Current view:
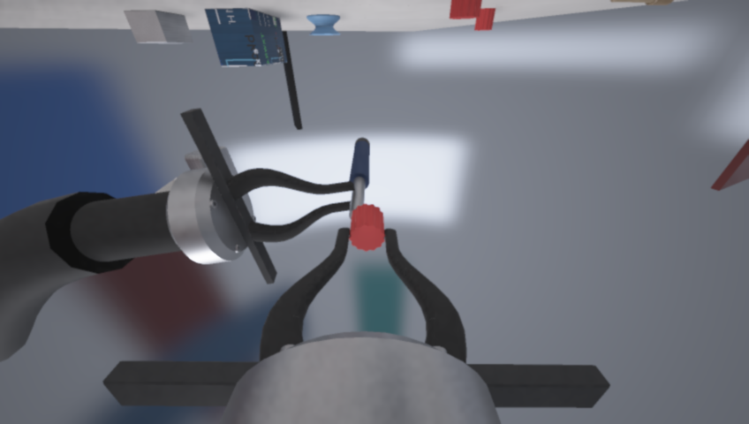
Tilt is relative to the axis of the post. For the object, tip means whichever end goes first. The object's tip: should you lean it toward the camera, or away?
away
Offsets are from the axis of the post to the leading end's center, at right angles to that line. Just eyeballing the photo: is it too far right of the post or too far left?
It's too far right.
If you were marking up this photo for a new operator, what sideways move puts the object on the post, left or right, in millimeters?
Left, 6.5 mm
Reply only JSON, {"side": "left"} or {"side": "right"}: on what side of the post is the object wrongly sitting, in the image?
{"side": "right"}
